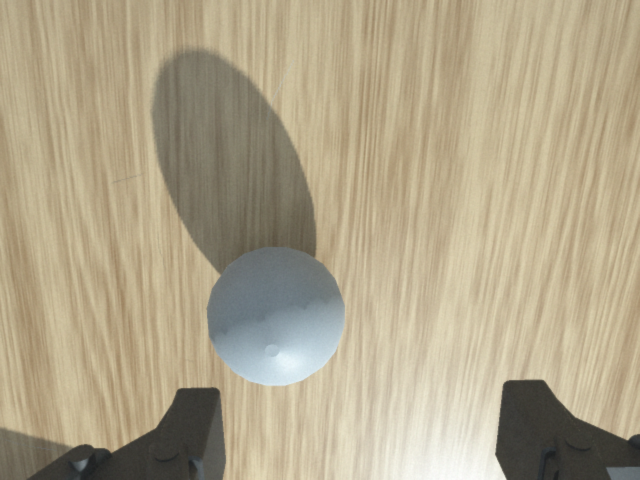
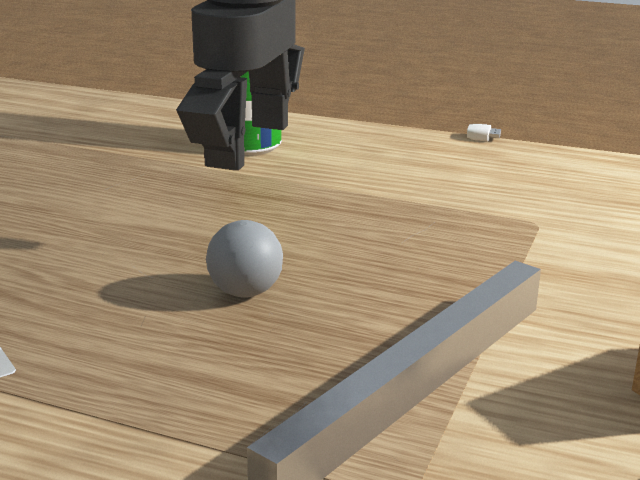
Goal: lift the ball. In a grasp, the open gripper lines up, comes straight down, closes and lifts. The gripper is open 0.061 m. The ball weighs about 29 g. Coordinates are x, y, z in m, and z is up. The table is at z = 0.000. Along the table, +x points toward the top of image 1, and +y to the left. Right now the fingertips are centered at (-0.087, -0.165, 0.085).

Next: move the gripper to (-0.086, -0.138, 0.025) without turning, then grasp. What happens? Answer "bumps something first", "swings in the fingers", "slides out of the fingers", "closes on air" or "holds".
holds

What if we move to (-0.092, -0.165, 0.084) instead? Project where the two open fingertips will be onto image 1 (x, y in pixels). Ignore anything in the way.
(225, 442) and (494, 435)
